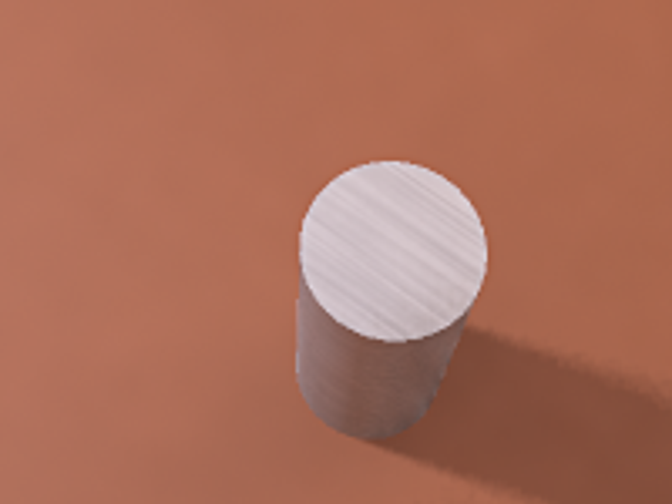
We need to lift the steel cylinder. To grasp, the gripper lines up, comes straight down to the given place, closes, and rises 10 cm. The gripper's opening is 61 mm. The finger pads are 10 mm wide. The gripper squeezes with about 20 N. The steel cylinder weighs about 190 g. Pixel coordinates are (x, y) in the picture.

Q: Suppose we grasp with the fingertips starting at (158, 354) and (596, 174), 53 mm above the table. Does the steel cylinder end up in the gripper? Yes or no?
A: Yes
